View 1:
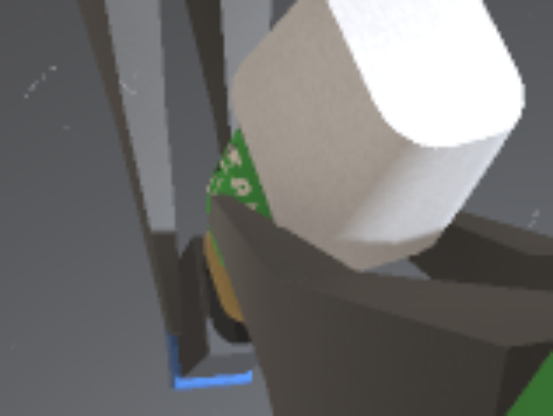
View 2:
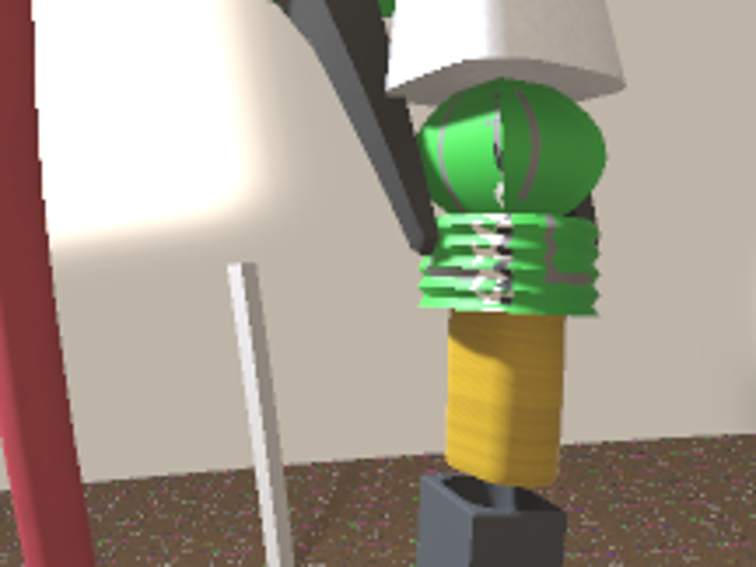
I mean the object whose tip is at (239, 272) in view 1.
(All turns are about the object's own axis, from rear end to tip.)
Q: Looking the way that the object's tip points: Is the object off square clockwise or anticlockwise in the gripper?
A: anticlockwise
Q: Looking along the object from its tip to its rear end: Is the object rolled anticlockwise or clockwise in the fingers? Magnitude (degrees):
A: clockwise, 10°
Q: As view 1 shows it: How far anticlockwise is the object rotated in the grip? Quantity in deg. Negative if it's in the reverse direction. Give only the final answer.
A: +10
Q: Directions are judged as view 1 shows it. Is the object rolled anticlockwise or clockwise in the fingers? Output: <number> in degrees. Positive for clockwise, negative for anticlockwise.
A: -10
